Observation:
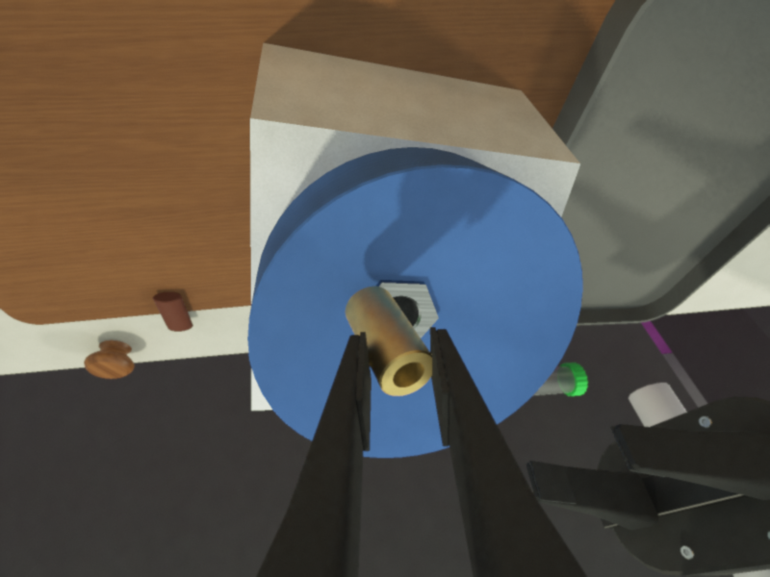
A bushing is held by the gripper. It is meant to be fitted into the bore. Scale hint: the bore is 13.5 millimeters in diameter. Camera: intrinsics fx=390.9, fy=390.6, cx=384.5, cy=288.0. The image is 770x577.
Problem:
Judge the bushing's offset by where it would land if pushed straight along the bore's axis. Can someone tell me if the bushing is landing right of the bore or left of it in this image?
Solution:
It's landing left of it.

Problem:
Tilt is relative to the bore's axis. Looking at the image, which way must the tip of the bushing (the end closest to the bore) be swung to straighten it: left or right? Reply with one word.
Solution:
right

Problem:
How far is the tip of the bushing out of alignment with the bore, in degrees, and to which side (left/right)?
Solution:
7 degrees, left

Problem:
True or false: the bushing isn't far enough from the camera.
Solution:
True

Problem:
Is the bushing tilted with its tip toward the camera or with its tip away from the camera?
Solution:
It's tilted 8° with its tip toward the camera.

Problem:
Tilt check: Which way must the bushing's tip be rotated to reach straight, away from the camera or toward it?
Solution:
The tip must be rotated 8° away from the camera.

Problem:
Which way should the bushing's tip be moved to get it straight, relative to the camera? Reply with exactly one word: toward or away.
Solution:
away
